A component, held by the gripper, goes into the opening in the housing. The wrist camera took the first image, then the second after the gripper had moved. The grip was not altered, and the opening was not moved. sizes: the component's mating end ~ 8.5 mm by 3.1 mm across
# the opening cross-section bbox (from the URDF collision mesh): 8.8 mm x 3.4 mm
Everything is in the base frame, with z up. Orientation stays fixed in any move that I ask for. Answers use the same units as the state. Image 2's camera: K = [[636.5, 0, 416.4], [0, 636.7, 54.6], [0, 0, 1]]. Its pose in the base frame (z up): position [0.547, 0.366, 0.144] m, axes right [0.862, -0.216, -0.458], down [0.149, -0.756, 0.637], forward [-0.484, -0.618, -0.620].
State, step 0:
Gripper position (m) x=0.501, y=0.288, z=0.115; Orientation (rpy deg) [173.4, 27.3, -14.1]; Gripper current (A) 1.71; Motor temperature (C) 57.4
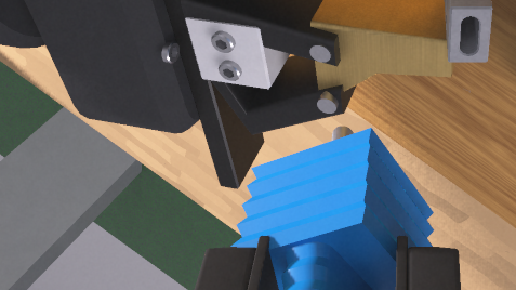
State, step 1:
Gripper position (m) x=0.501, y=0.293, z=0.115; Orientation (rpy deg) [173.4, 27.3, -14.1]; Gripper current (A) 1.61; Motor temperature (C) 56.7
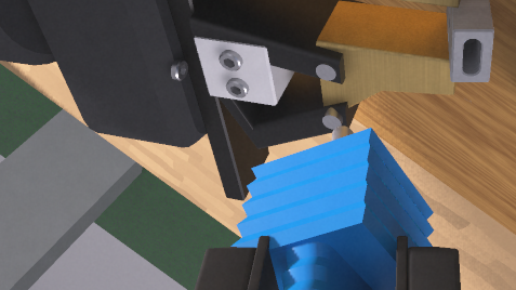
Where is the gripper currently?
x=0.501, y=0.293, z=0.115
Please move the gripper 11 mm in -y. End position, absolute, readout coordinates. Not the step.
x=0.501, y=0.282, z=0.115
